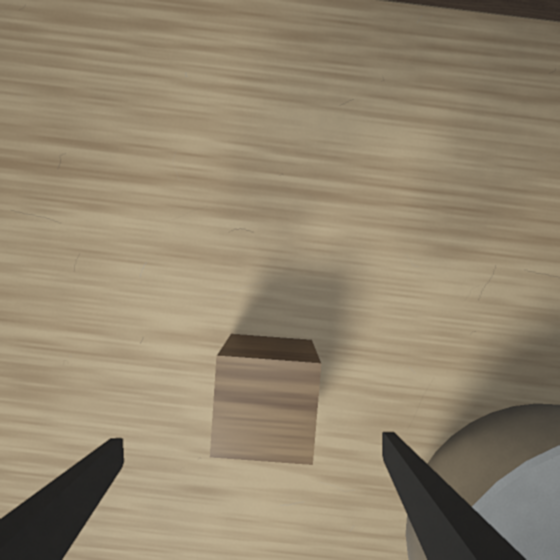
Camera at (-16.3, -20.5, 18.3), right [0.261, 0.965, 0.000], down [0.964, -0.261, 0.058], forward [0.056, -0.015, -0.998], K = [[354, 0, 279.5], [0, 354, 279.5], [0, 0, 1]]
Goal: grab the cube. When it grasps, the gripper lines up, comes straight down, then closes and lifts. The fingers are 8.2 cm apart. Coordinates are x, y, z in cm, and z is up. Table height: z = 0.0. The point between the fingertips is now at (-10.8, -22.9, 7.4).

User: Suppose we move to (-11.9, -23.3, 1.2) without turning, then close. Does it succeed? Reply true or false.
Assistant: true

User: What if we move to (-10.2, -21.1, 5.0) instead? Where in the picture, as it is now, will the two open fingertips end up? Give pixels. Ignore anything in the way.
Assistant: (200, 418) and (413, 414)

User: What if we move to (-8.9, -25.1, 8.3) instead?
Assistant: (56, 544) and (334, 538)
